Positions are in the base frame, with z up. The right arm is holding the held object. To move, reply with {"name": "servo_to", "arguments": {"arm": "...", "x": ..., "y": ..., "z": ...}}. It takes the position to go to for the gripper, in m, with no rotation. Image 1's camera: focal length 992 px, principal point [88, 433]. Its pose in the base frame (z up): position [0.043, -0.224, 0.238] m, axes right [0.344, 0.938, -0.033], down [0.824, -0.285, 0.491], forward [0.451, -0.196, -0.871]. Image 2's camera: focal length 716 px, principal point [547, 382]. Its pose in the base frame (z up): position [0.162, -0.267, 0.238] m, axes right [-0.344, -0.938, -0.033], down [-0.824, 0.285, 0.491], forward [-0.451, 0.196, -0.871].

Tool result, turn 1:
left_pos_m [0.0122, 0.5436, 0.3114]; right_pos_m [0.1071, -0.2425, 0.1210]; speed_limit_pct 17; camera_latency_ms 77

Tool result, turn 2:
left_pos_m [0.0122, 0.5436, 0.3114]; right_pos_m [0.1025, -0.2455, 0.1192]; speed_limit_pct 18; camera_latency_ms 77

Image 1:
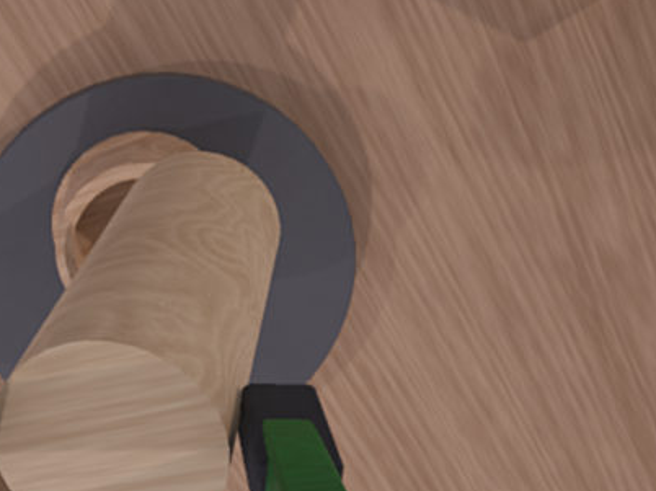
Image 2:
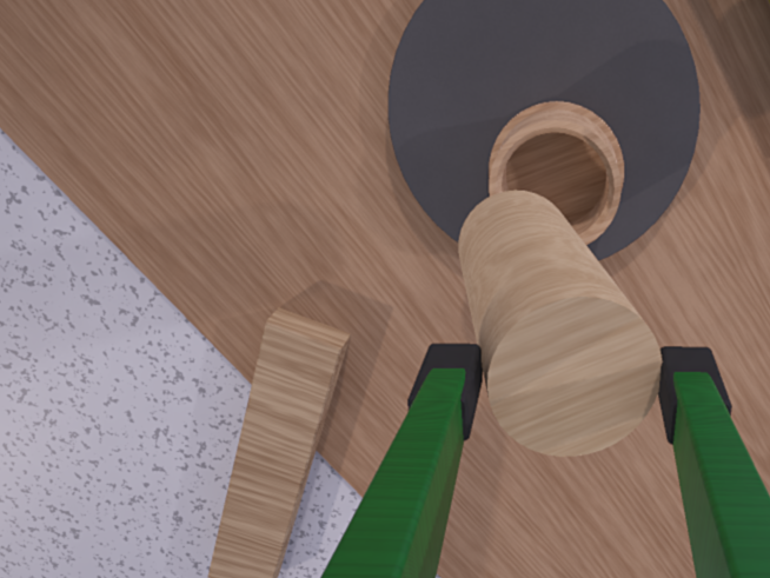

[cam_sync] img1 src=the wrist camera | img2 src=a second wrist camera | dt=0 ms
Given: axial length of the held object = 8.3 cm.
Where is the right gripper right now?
[0.1025, -0.2455, 0.1192]
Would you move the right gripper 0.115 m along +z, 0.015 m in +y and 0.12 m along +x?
{"name": "servo_to", "arguments": {"arm": "right", "x": 0.2225, "y": -0.2305, "z": 0.2342}}
